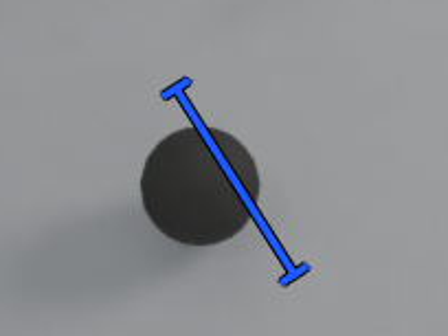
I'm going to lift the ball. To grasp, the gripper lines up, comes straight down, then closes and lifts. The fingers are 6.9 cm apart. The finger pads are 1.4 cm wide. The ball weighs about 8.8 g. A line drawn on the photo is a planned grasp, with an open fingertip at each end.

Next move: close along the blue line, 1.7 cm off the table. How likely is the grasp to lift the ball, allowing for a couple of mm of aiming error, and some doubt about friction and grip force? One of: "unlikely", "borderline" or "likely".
likely
